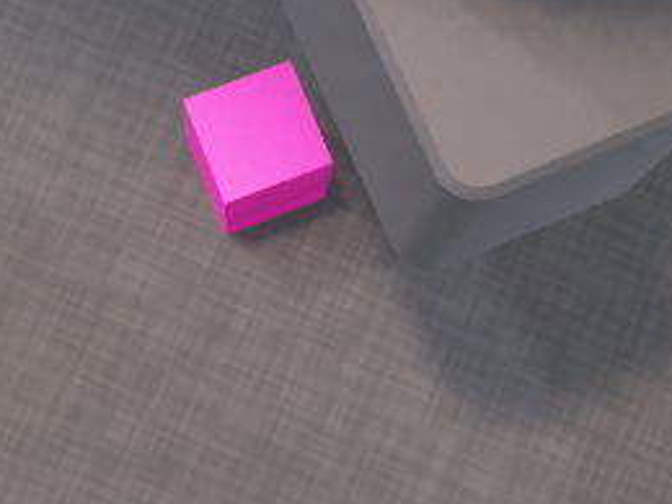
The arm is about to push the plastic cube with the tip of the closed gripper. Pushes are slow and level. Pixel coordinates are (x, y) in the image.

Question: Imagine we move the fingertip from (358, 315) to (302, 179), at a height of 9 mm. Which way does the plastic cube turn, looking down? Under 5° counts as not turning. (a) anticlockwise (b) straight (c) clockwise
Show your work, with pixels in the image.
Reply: In the image, it goes mostly up.
The center of mass is at (256, 151). Projected to the push's height, it's at (256, 159).
The push's line passes right of the center of mass.
Pushing up, right of the center of mass, turns it counterclockwise.
Answer: a
